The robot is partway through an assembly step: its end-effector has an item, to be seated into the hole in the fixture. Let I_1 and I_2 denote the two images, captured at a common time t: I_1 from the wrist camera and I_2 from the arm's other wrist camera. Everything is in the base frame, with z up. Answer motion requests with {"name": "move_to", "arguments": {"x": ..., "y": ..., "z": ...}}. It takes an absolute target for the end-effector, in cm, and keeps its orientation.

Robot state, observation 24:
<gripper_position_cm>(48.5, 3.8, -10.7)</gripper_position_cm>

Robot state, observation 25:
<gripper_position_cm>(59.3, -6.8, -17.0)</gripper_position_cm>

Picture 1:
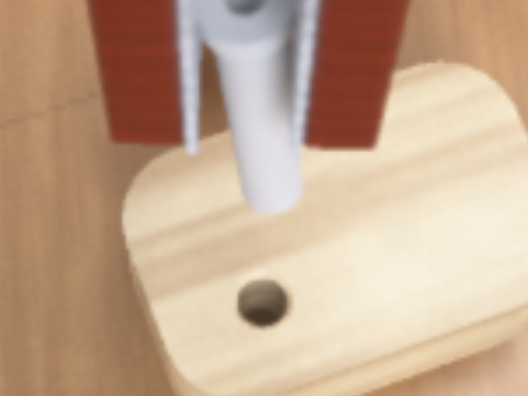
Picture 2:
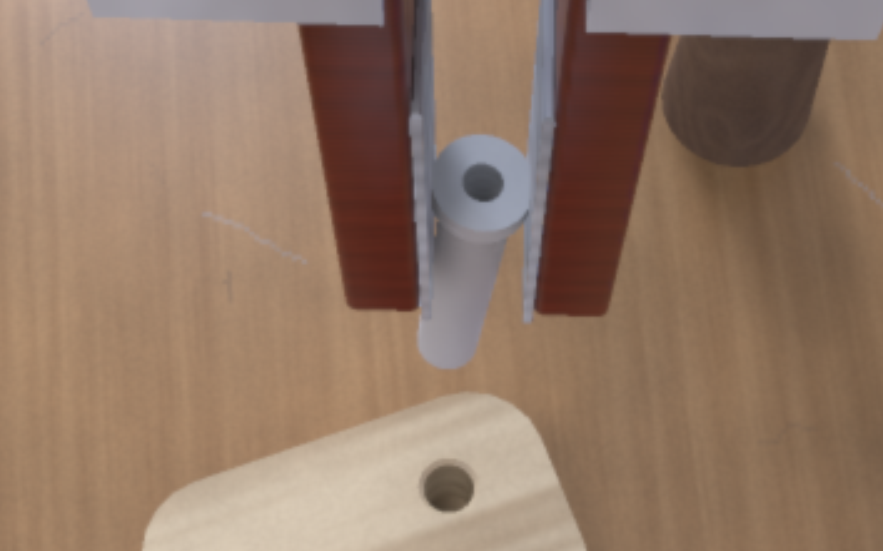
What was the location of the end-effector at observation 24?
(48.5, 3.8, -10.7)
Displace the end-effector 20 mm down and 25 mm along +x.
{"name": "move_to", "arguments": {"x": 61.8, "y": -6.8, "z": -19.0}}
